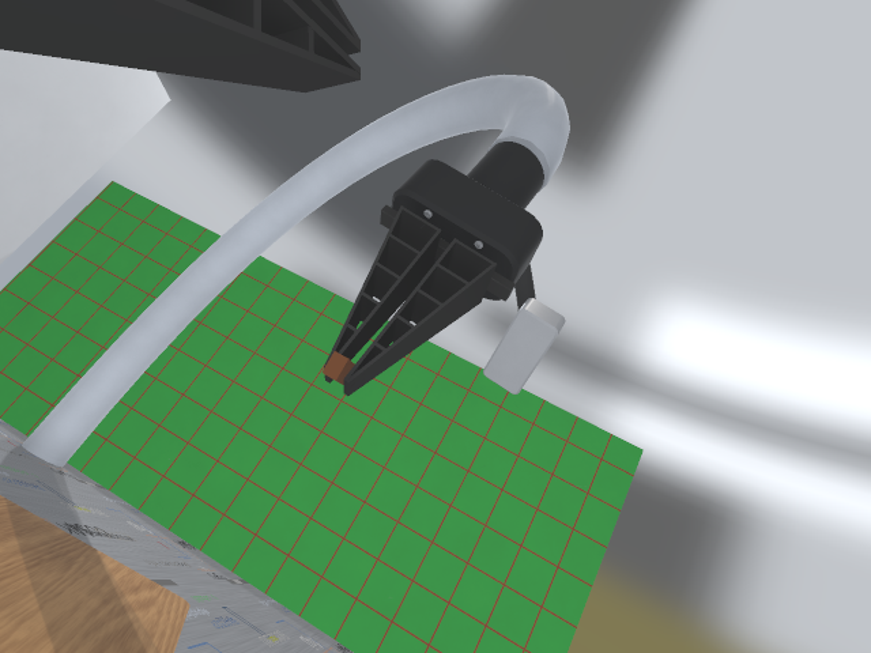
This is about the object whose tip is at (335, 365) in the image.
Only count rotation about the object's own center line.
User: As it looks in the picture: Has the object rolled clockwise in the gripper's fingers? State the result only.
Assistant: no

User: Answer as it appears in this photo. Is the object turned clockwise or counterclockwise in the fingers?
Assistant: counterclockwise

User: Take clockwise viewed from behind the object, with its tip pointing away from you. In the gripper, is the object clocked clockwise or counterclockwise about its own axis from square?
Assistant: clockwise
